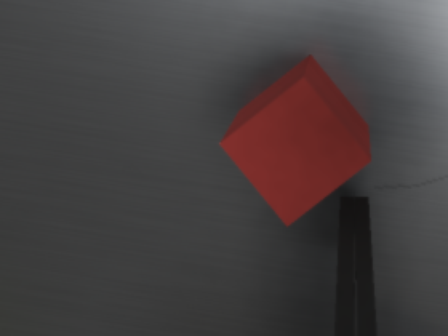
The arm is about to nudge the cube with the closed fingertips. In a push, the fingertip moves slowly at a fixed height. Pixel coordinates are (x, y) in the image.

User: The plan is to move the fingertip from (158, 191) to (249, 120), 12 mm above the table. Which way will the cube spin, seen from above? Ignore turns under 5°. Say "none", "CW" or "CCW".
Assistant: CW
